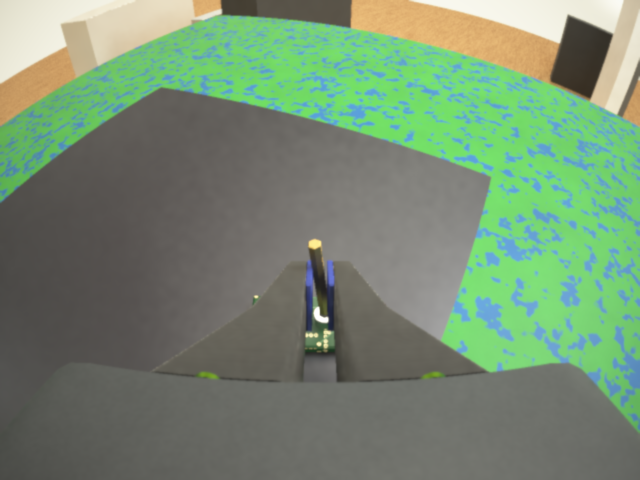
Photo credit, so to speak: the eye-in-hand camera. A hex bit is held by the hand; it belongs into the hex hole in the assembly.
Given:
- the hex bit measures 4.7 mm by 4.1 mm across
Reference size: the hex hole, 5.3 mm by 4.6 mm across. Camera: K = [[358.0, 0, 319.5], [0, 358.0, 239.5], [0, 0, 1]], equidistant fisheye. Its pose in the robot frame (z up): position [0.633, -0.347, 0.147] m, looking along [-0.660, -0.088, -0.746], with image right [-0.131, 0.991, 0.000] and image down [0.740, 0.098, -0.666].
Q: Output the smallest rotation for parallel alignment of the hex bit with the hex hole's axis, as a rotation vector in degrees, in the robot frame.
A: [-6, 5, 0]

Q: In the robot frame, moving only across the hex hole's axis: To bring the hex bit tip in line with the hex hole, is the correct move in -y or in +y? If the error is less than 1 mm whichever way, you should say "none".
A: none

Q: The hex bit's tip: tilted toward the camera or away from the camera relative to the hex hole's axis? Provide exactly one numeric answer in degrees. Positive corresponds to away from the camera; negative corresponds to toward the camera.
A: -6

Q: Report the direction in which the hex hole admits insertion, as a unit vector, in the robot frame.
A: [0.00, 0.00, -1.00]

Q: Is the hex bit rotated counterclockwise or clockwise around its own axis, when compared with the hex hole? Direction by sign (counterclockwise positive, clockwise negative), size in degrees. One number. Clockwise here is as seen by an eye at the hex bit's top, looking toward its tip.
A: 0

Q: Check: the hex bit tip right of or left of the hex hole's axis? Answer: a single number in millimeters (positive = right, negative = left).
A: 0

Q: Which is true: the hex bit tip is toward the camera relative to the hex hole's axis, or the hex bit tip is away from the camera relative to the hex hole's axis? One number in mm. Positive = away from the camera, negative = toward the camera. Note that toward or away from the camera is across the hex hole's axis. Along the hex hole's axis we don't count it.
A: -3

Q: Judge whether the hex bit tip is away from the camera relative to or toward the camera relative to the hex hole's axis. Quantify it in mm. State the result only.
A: 3 mm toward

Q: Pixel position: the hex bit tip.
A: [324, 311]

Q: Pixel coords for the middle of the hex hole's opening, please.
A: [324, 313]

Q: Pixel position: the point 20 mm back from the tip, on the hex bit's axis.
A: [319, 279]

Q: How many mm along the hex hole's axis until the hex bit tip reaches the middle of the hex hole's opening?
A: 8 mm

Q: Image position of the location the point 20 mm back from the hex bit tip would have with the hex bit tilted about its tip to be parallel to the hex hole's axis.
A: [325, 283]

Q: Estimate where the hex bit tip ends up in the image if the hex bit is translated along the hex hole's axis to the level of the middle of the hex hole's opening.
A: [324, 320]

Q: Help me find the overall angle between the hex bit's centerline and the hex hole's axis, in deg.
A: 8

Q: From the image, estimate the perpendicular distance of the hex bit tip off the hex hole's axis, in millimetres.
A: 3
